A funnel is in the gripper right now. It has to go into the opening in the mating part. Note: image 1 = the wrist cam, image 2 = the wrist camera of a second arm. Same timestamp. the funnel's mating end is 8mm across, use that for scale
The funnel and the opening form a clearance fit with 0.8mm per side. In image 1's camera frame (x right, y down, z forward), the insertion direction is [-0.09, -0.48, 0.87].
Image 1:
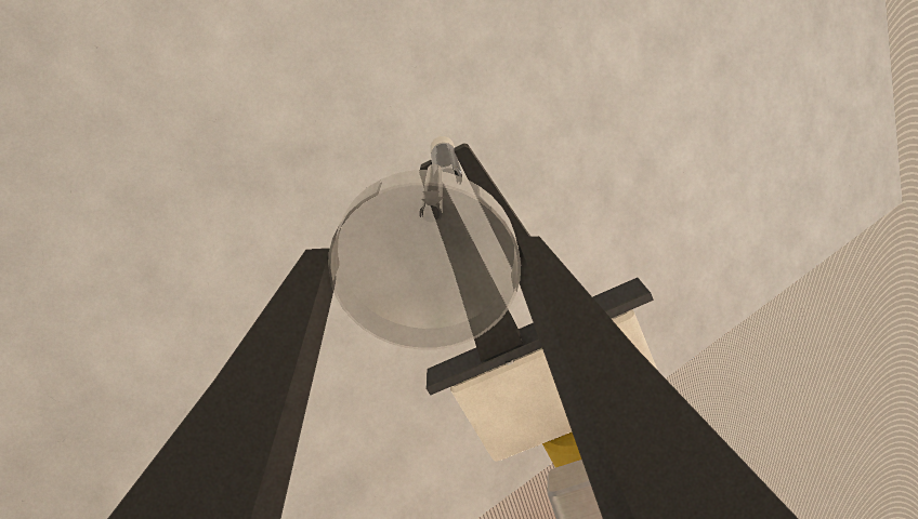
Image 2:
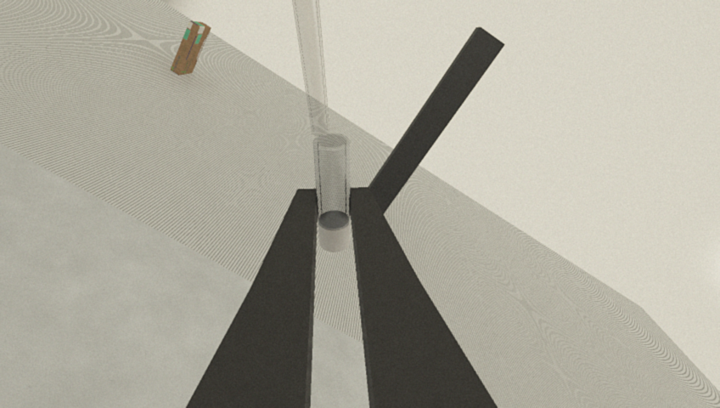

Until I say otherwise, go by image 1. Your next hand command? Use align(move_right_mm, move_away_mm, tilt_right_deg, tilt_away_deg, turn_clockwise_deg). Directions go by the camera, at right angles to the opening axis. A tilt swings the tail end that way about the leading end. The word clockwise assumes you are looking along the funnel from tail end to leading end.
align(5.3, 4.5, 4, 1, 0)
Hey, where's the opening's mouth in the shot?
[448, 178]
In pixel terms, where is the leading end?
[434, 171]
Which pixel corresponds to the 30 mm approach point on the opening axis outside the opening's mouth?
[453, 204]
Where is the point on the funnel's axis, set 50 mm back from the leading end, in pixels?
[430, 217]
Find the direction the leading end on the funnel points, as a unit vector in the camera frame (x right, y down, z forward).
[-0.01, -0.47, 0.88]
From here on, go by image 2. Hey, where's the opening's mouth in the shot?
[331, 140]
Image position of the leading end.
[320, 132]
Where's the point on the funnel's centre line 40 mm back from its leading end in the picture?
[306, 6]
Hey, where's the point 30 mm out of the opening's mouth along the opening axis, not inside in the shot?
[328, 49]
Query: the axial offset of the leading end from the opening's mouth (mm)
0.4 mm
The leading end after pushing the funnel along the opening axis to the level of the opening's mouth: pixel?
[320, 133]
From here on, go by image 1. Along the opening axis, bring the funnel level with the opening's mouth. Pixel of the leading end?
[434, 170]
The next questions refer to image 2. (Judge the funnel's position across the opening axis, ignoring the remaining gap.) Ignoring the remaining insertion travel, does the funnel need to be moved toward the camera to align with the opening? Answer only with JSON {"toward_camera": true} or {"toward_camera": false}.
{"toward_camera": true}
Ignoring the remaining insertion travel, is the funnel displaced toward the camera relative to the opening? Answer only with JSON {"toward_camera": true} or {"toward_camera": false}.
{"toward_camera": false}
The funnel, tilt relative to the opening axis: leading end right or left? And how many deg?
right, 4°
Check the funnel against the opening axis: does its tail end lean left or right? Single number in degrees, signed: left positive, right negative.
4
